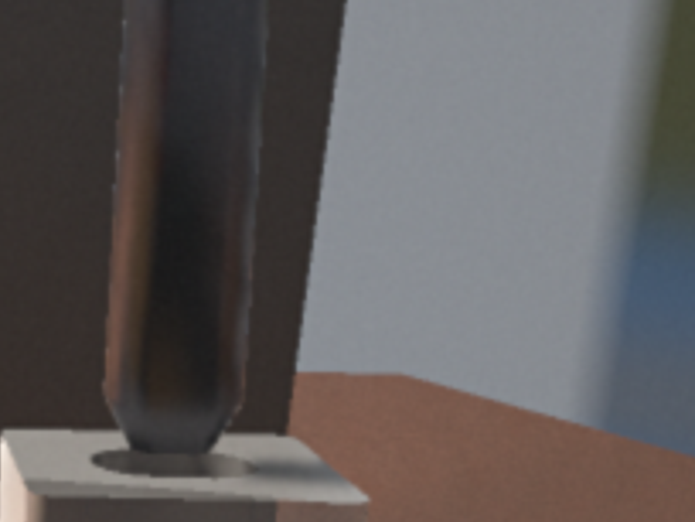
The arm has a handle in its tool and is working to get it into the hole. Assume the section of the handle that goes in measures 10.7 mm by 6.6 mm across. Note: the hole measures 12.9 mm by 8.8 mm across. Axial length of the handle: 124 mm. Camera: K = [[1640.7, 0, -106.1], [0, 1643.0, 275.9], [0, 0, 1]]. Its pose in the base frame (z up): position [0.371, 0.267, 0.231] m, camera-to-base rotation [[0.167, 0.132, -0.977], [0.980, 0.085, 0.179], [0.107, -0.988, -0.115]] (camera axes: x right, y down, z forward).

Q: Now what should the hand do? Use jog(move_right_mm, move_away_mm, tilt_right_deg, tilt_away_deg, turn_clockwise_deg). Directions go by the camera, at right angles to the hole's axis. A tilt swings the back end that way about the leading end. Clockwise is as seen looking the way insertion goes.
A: jog(0.2, 0.2, 0, 0, 0)

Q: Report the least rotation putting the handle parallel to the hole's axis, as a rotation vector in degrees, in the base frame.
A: [0, 0, 0]

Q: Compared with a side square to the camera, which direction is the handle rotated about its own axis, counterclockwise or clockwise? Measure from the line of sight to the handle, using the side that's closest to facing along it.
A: Counterclockwise

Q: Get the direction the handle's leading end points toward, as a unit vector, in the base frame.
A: [-0.01, 0.07, -1.00]

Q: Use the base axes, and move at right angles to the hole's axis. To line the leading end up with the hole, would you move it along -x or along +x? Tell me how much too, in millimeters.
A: -x, 0.1 mm

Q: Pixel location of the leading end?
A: (170, 448)

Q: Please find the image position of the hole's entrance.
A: (172, 463)

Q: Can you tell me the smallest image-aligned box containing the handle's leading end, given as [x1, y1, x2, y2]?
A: [129, 441, 211, 454]

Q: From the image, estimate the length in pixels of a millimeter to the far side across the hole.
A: 3.1

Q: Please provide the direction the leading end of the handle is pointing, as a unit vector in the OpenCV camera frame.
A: [-0.03, 0.99, 0.13]

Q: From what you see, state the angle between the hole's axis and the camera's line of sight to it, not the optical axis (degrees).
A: 76°

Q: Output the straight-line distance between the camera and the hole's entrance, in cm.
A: 13.0 cm

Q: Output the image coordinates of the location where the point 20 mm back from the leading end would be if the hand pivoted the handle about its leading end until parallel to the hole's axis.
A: (185, 189)
